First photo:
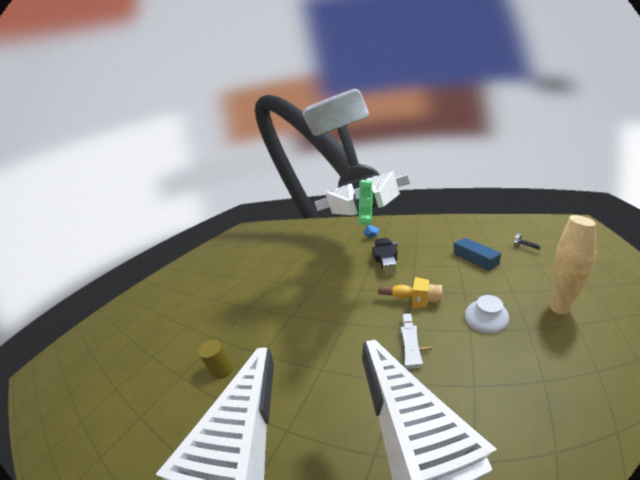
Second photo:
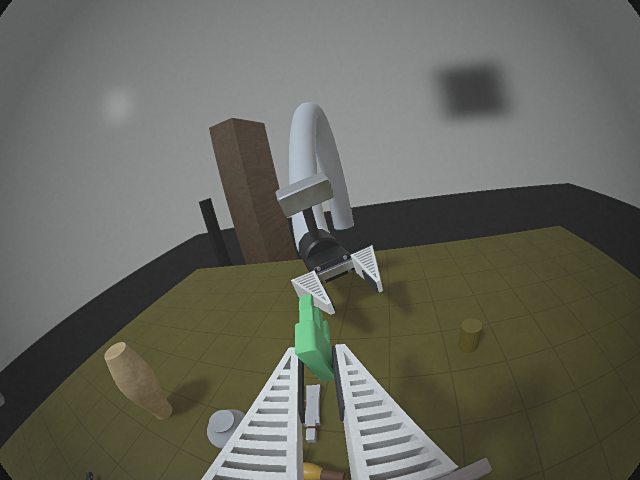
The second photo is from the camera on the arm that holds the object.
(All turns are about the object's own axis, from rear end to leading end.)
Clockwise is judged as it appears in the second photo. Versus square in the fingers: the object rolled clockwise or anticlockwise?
Anticlockwise

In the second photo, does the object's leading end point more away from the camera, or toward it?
Away

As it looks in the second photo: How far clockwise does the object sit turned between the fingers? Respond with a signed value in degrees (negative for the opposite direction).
-18

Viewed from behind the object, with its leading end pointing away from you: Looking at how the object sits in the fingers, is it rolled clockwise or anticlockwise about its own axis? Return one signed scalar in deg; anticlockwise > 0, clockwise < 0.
18
